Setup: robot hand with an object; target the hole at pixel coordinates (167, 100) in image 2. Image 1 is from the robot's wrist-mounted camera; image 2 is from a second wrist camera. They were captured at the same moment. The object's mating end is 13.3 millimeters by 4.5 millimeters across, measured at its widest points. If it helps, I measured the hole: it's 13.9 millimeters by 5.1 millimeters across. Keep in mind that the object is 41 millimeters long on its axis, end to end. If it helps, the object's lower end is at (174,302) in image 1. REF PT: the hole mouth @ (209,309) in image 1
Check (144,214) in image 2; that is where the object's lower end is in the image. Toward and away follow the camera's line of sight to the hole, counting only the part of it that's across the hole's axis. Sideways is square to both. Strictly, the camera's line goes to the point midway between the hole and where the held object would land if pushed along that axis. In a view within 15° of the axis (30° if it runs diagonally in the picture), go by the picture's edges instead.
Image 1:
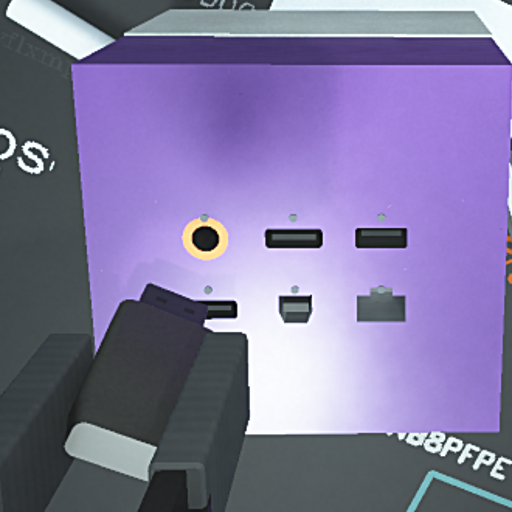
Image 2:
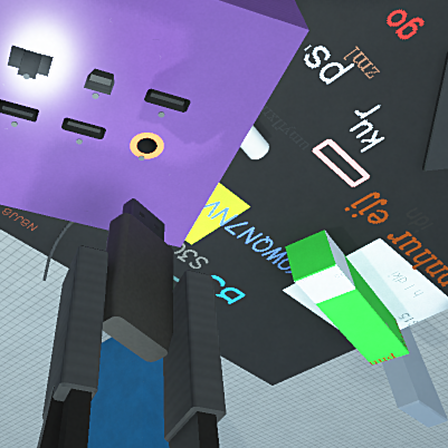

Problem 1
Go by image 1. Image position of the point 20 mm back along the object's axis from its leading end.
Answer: (153,366)

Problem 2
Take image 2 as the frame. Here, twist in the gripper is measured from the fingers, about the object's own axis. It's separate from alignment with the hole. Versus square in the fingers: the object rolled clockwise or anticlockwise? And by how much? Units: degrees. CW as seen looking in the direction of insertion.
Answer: 28 deg clockwise

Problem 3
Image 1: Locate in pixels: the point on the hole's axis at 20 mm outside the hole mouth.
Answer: (188,357)

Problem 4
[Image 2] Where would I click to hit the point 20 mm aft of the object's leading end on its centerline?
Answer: (139,268)

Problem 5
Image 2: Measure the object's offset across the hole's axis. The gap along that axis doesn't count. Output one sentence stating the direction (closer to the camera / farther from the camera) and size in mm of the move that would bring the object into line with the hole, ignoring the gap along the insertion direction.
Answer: Move it 18 mm closer to the camera.

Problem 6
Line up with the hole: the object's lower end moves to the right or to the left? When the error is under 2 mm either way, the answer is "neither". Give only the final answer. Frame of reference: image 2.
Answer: Right

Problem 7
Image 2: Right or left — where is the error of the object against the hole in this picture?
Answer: Left

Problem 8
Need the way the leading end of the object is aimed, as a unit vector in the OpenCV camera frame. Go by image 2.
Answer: [0.07, -0.55, 0.83]

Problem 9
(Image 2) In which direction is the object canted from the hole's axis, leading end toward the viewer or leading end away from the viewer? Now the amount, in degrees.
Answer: 5 deg away

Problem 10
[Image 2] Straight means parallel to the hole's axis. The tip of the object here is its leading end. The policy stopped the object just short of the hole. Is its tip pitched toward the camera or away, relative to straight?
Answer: Its tip is pitched away from the camera.

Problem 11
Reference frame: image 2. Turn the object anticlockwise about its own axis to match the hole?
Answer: Yes

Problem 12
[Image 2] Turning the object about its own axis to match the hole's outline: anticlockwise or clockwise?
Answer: Anticlockwise

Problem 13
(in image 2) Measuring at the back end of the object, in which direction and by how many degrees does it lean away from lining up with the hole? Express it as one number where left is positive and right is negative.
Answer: +3°

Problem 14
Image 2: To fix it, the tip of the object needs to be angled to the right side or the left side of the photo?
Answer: It needs to be angled to the left side.

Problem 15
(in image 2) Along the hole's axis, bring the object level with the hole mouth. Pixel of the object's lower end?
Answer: (144,145)

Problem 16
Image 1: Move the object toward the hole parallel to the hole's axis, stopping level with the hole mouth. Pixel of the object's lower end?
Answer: (208,237)

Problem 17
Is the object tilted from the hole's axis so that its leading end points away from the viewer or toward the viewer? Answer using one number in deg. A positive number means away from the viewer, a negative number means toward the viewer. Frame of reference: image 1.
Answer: -1

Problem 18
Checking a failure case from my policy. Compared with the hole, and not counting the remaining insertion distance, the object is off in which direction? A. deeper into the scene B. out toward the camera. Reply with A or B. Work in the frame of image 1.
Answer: B

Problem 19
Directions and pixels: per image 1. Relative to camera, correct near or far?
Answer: Far

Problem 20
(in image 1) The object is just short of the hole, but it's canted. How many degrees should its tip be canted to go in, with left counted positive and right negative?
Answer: -5°

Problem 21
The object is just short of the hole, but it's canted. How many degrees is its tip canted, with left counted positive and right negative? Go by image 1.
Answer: +5°

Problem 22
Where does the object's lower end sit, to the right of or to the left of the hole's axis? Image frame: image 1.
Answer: Left

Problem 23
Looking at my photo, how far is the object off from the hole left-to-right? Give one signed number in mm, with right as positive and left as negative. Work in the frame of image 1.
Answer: -8 mm
